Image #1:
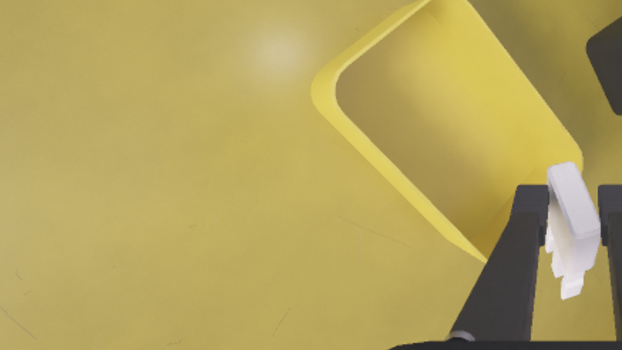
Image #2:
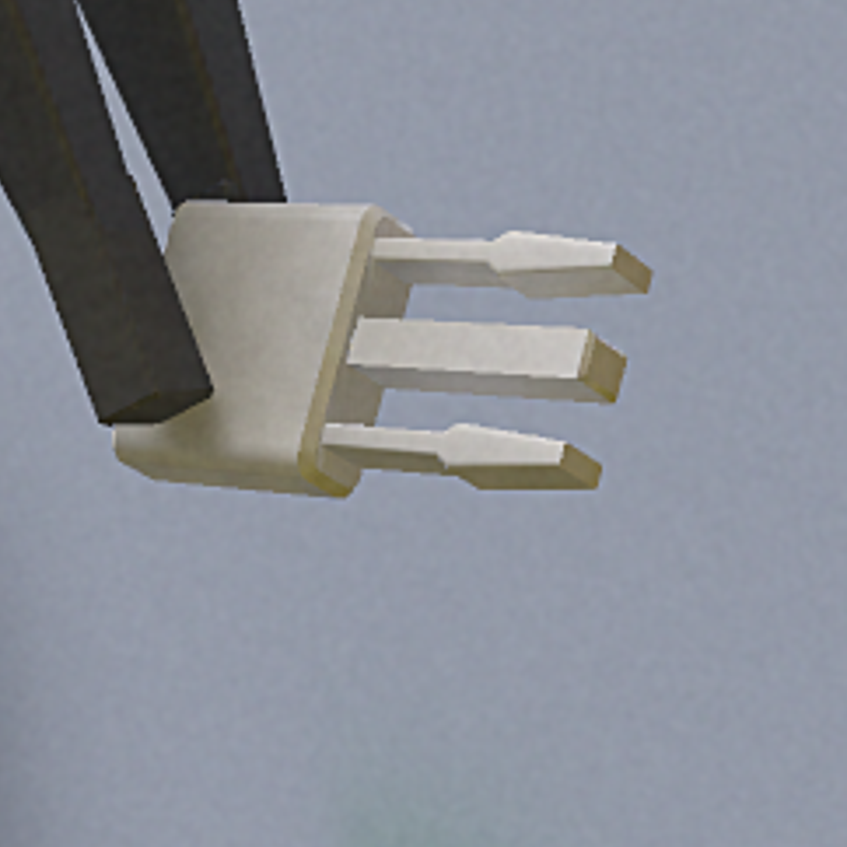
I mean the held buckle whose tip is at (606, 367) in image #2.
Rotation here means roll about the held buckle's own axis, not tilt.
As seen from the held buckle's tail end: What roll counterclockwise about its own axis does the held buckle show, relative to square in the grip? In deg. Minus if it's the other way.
20
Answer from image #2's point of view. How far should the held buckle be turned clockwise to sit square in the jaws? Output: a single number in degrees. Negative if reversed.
-20
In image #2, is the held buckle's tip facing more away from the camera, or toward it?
Toward
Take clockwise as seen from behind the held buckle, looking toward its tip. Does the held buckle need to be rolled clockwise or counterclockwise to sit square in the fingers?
Clockwise
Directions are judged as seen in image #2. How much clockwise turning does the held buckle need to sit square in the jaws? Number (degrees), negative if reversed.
-20
